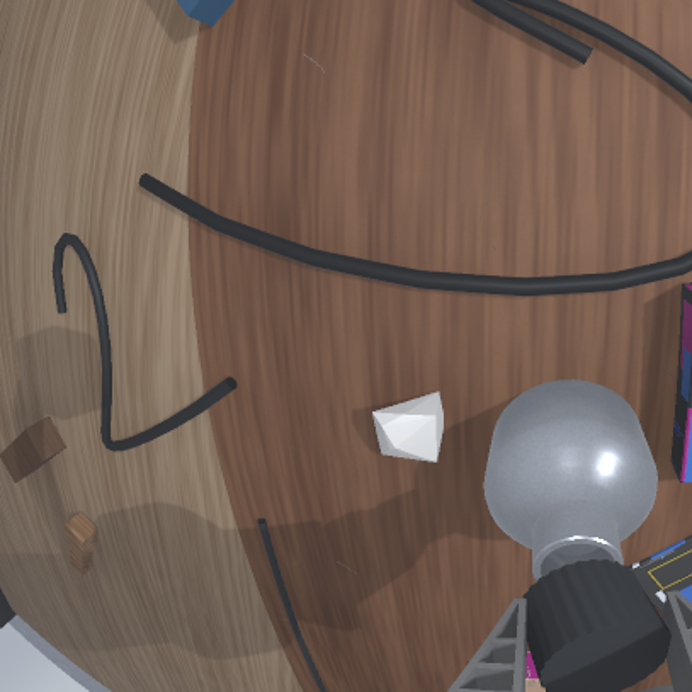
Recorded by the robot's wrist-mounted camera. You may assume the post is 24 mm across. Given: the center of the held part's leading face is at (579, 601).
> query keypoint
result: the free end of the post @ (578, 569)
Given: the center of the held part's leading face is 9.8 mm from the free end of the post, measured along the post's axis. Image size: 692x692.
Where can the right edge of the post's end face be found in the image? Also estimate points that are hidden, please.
(621, 564)

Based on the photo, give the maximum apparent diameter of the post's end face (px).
88 px

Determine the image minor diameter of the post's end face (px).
57 px

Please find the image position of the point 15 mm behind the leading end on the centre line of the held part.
(598, 642)

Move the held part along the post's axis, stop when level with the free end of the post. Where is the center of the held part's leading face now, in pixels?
(577, 575)

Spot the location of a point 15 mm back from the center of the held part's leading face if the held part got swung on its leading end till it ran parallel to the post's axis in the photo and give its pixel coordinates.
(583, 645)

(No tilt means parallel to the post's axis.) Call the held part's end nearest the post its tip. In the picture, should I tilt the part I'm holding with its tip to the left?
No

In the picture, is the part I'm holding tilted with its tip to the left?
Yes

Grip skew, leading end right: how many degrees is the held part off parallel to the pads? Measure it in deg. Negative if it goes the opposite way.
-13

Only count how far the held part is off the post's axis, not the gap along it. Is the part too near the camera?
No
